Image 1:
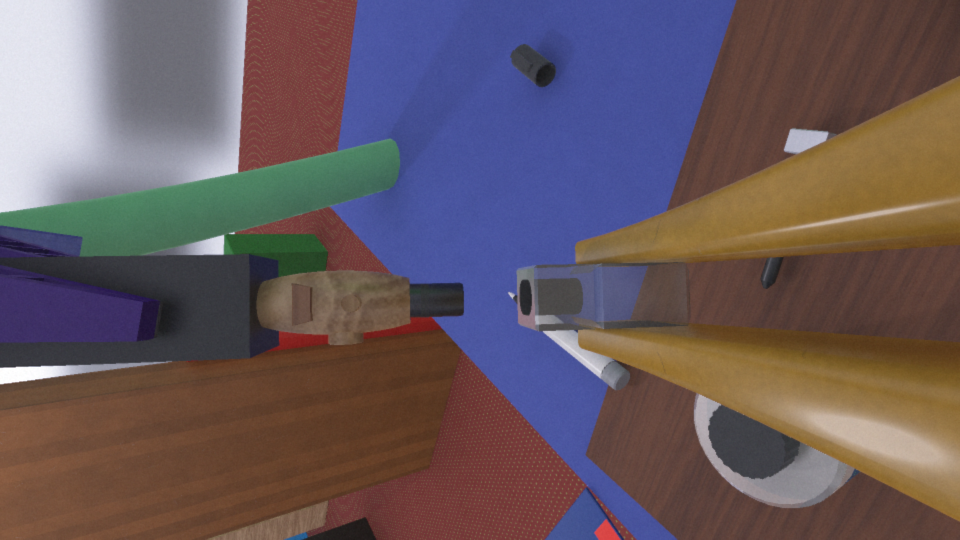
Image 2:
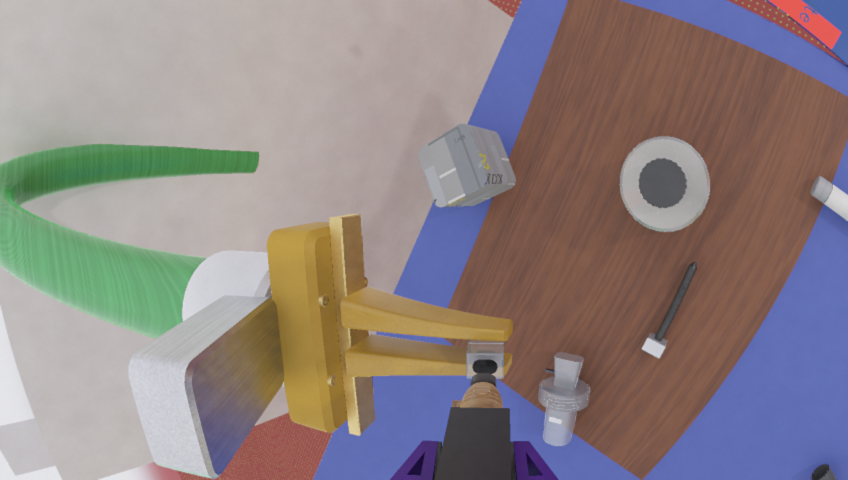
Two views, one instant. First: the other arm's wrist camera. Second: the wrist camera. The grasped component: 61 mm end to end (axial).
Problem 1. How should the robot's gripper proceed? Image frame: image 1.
It's lined up and straight, so slide it straight in.
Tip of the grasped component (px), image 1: (461, 299)
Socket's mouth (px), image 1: (525, 297)
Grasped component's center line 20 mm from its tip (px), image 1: (324, 302)
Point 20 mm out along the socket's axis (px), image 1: (392, 301)
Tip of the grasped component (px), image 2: (483, 380)
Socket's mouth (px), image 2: (485, 367)
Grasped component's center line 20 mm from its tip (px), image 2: (481, 413)
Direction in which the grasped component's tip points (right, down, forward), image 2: [0.16, -0.14, 0.98]
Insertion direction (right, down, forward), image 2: [0.17, -0.14, 0.98]
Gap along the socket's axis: 10 mm
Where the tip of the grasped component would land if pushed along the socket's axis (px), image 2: (484, 367)
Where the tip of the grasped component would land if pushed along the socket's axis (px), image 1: (525, 297)
